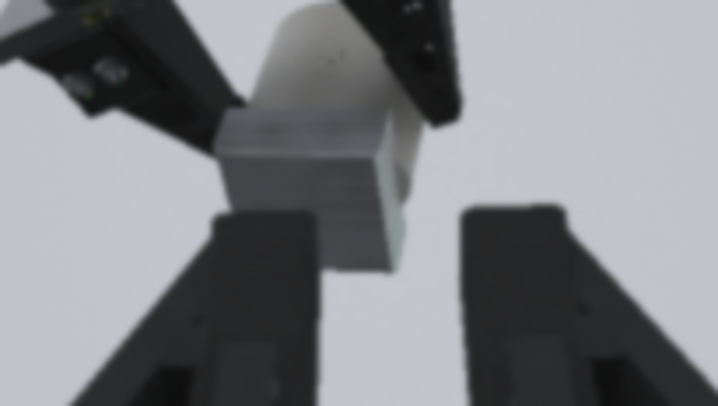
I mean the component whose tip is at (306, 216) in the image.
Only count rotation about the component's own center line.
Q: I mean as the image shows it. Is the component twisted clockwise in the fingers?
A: yes
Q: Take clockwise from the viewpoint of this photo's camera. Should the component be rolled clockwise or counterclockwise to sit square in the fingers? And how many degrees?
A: counterclockwise, 24.5°
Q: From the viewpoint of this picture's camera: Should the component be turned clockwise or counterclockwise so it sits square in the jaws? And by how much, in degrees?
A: counterclockwise, 24.5°
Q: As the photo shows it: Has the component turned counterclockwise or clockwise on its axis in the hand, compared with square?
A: clockwise
